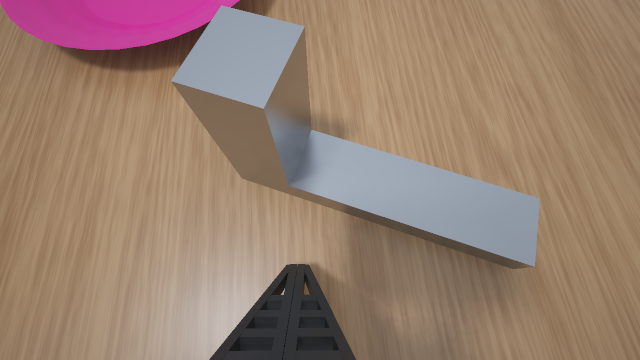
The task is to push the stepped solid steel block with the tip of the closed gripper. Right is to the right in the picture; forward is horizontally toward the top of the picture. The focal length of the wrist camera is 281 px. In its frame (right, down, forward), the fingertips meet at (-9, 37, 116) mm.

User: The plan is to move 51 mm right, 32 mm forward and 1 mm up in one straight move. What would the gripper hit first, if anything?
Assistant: The stepped solid steel block
